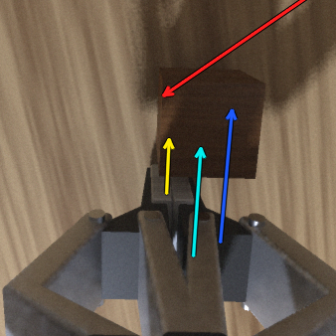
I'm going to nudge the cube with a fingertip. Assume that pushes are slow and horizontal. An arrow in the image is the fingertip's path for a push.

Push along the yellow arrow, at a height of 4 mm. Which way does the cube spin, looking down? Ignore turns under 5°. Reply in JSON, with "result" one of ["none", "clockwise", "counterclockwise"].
{"result": "clockwise"}
